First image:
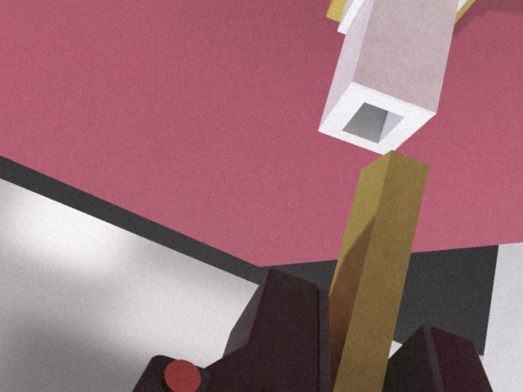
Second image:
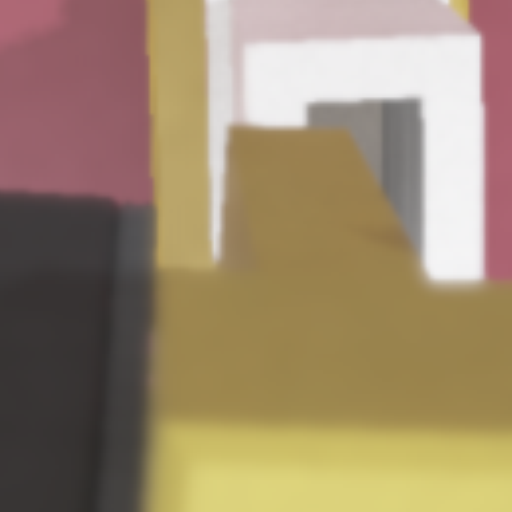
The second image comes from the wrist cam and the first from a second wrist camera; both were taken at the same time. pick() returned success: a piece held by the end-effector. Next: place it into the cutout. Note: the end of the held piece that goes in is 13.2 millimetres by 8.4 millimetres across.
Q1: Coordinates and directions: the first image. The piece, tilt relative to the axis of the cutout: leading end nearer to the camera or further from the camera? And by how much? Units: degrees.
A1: Nearer, 1°
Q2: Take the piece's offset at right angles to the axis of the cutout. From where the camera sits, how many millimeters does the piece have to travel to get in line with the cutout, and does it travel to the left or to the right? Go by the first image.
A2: 6.4 mm, to the left
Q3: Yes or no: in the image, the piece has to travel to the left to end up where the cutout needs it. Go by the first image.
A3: Yes
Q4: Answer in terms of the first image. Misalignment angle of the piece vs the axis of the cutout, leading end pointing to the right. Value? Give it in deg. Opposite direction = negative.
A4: 1
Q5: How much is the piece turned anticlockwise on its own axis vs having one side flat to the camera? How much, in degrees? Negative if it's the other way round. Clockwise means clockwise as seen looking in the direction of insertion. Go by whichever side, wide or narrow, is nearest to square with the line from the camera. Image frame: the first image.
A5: -24
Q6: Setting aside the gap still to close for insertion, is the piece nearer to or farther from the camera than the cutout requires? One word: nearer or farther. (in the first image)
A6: farther
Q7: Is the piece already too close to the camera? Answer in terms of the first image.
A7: No
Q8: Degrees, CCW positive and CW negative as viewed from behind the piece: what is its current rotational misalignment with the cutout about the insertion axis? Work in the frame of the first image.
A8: -5°
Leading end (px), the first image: [393, 167]
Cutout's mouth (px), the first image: [371, 124]
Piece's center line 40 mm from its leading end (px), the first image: [347, 363]
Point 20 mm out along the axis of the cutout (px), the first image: [350, 210]
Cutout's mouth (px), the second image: [365, 189]
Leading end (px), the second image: [281, 219]
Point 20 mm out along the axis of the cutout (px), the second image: [397, 260]
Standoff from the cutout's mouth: 7.9 mm
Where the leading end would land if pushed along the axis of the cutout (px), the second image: [274, 193]
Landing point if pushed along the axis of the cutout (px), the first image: [401, 135]
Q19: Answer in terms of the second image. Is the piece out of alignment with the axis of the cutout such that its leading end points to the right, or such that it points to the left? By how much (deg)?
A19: 0°
